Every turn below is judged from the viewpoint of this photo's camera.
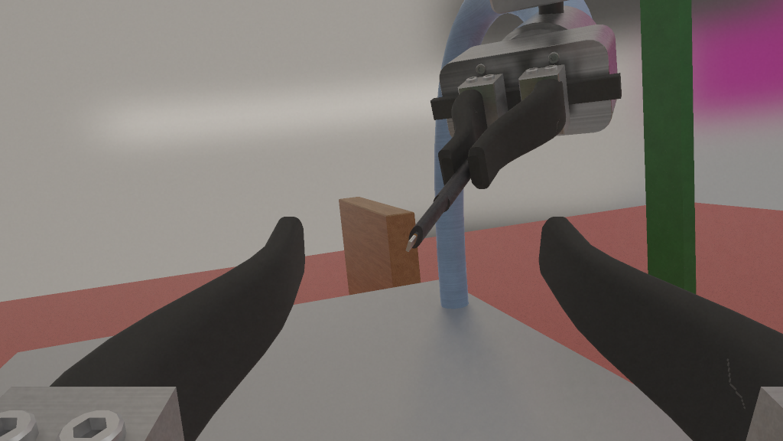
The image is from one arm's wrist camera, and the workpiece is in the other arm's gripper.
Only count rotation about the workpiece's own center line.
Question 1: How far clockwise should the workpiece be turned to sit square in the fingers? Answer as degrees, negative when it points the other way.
-28
